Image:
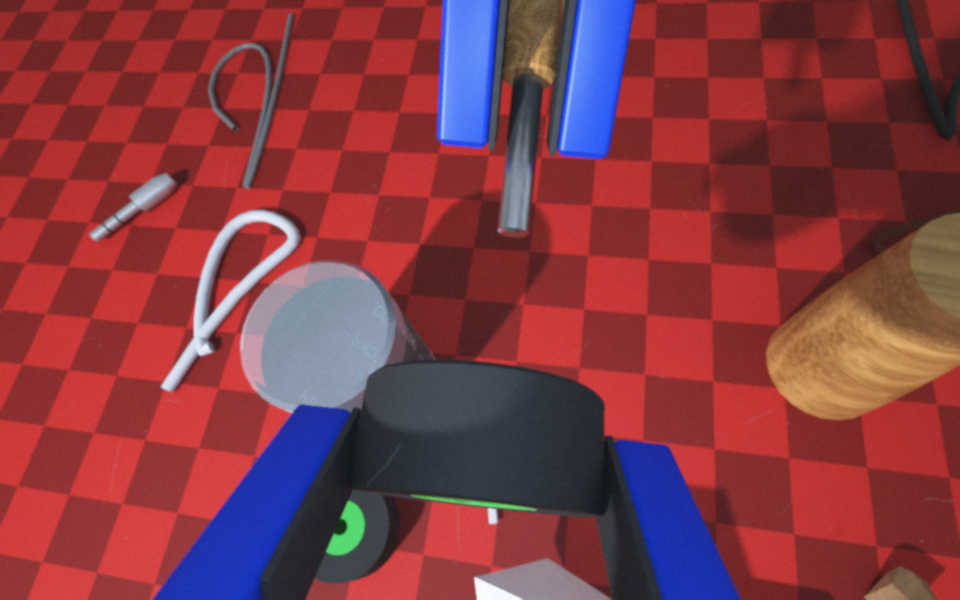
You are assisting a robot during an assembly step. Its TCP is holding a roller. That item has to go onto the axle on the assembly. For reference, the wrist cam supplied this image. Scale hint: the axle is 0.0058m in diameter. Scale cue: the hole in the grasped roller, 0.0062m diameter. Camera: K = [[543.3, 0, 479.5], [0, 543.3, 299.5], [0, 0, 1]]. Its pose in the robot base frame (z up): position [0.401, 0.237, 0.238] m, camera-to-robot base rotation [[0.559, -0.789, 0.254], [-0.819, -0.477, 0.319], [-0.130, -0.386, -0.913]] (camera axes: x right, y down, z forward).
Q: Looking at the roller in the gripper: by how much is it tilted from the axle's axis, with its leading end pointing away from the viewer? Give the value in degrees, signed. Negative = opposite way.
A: 17
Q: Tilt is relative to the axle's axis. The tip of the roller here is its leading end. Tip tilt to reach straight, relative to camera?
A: 17° toward the camera.
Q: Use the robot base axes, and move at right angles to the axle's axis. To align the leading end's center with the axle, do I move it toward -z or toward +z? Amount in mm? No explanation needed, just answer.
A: -z, 3.4 mm
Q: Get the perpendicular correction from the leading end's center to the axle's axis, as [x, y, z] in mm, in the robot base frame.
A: [1.6, -1.1, -3.4]
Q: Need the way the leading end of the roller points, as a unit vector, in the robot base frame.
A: [0.88, 0.47, 0.00]
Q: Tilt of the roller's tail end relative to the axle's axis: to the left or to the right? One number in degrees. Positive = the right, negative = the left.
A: 0
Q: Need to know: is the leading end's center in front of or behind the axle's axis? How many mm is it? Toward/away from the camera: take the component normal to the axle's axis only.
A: in front, 3.2 mm
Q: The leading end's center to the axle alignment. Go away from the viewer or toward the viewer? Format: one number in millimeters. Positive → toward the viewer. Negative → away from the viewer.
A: -3.2
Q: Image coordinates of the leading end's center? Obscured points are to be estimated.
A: [485, 392]
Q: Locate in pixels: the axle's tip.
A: [513, 234]
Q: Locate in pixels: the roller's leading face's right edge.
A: [602, 405]
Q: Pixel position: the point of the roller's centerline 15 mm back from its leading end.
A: [475, 484]
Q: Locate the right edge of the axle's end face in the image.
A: [526, 235]
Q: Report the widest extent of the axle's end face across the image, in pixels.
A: 26 px
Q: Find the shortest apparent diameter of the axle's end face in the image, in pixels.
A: 6 px
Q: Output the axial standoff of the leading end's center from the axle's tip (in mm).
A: 28.7 mm
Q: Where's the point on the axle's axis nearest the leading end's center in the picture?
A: [497, 392]
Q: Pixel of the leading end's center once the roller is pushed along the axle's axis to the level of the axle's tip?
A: [501, 229]
